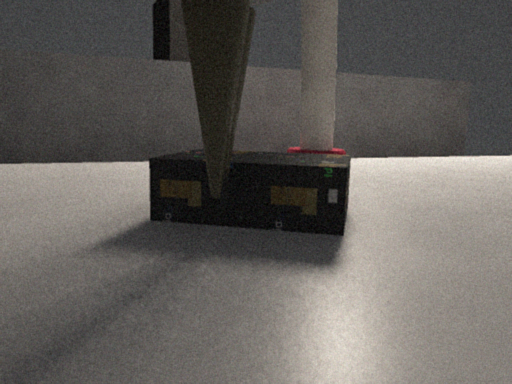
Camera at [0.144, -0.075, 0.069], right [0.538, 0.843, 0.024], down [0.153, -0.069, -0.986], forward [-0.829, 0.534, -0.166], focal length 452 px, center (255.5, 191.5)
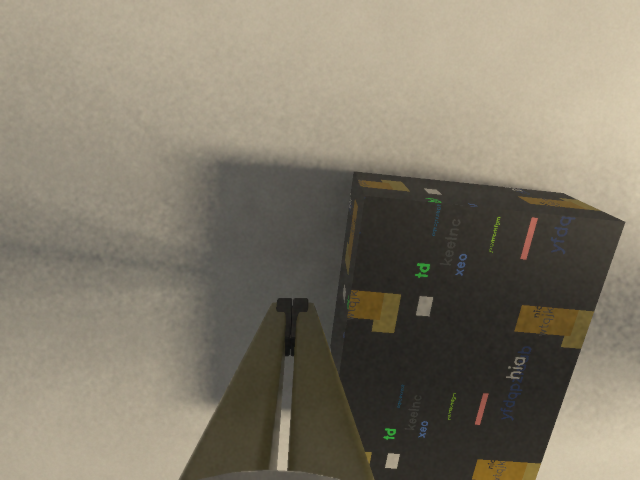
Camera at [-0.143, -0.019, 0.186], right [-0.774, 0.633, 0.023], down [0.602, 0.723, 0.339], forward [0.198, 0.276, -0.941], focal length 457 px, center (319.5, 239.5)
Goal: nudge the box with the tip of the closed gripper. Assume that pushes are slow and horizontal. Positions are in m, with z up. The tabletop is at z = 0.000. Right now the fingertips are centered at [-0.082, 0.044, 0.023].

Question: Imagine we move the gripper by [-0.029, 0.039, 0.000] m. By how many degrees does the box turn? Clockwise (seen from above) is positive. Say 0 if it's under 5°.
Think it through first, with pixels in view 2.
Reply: The push goes from [292, 306] to [407, 331].
In view 2, it goes mostly right.
The center of mass is at [443, 336].
The push's line passes through the center of mass.
Pushing right, through the center of mass, slides it with almost no turn.
Answer: 0
